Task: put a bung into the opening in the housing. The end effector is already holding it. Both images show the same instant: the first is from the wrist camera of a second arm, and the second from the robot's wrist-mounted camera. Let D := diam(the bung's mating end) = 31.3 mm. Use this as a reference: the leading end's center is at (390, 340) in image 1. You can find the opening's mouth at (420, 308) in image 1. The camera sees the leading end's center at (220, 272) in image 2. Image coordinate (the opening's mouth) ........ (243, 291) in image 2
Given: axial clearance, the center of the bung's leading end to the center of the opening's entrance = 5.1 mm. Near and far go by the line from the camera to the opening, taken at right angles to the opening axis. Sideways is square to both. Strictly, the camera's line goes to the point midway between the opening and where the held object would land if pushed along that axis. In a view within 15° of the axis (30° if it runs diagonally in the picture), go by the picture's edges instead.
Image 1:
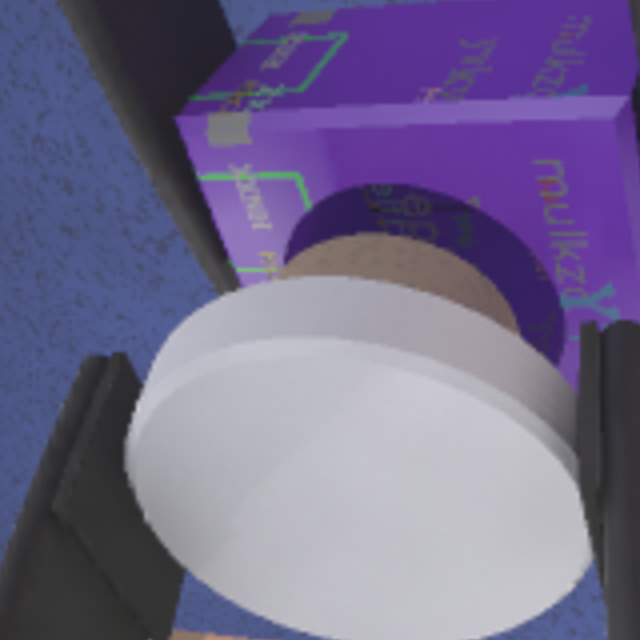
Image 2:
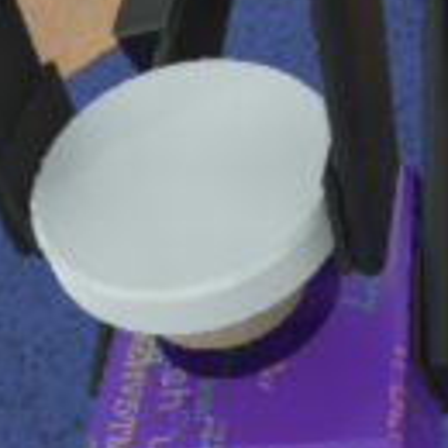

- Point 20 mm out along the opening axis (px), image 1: (360, 448)
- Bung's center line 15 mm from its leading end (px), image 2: (196, 206)
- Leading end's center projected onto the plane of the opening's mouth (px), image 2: (233, 292)
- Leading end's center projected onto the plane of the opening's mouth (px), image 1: (405, 308)
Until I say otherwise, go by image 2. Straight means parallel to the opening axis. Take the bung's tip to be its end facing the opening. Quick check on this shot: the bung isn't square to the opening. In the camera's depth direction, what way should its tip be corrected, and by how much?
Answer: Toward the camera, 7°
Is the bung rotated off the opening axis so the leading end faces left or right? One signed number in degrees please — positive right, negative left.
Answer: -7
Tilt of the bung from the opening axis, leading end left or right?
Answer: Left
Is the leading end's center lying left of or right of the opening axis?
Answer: Left
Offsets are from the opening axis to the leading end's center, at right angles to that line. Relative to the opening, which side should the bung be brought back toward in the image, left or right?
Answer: Right
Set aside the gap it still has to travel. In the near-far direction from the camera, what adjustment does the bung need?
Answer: Move it nearer the camera.
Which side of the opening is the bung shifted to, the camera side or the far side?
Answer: The far side, 1 mm.
